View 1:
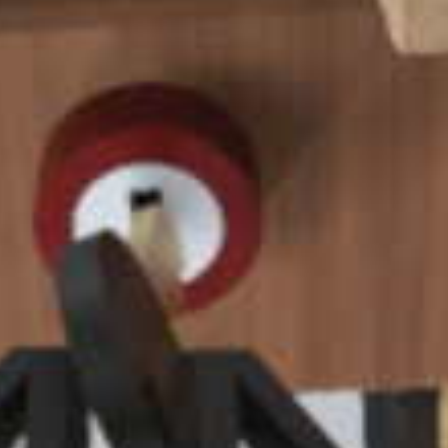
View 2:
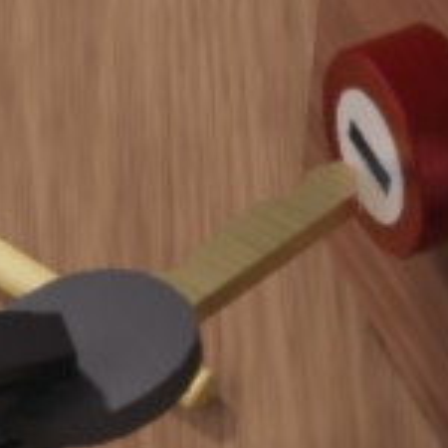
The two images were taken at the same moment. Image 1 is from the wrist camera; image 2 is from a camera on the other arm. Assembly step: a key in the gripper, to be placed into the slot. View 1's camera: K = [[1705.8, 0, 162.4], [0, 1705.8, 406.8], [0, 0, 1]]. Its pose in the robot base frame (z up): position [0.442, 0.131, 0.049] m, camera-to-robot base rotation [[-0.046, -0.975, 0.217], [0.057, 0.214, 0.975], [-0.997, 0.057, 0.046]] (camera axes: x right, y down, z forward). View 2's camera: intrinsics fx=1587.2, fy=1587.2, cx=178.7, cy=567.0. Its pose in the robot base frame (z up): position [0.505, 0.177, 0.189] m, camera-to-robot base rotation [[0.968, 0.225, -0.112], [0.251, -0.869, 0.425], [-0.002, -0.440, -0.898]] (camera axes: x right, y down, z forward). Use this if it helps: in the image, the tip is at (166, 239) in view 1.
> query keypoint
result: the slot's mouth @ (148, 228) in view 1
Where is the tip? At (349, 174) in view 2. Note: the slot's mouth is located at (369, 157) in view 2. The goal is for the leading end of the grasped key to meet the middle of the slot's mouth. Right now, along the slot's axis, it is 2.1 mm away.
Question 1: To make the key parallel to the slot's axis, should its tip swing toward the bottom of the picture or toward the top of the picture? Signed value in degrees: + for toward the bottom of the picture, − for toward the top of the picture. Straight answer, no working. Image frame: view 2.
12

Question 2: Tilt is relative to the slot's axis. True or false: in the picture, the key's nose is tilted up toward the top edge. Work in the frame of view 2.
True

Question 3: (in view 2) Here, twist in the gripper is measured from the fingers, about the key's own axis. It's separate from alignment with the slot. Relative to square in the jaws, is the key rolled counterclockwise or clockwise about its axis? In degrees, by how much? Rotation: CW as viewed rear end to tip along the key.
25° counterclockwise

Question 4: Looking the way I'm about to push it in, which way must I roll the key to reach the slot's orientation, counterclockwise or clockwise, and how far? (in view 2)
Clockwise, 20°.

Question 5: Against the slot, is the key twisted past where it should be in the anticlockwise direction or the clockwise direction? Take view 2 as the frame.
anticlockwise

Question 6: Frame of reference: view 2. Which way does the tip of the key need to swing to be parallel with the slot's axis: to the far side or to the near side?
near side

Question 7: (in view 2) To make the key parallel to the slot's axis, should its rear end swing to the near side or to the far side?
far side

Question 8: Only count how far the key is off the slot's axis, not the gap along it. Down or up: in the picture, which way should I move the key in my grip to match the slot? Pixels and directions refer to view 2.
up

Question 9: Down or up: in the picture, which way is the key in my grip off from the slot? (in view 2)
down

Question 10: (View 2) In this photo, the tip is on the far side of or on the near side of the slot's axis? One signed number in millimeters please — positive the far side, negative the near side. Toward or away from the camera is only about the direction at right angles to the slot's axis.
1

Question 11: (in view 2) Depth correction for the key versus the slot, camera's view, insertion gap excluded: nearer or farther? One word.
nearer
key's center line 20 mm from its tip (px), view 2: (210, 270)
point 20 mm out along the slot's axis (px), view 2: (198, 219)
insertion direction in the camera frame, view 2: [0.91, -0.37, 0.18]
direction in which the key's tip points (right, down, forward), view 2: [0.75, -0.57, 0.33]
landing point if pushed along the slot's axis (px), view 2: (367, 168)
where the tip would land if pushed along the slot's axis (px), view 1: (166, 227)
